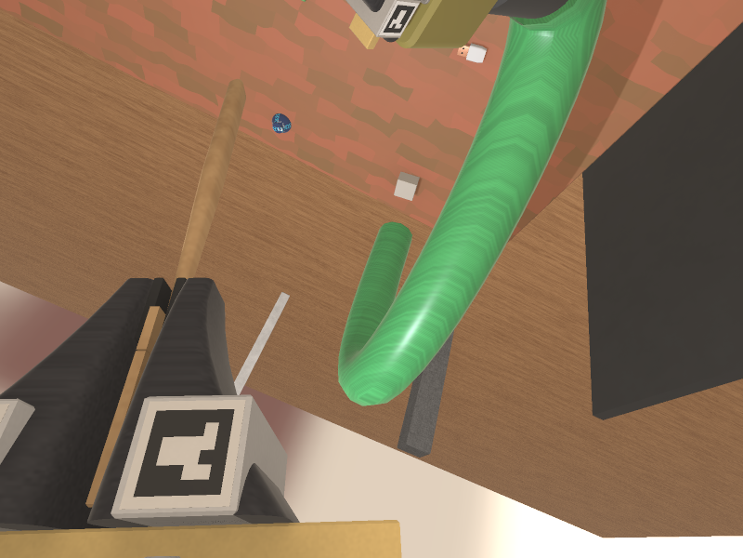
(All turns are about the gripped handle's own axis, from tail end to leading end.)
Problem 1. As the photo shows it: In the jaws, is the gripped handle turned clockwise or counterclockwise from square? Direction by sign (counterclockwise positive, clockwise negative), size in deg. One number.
0
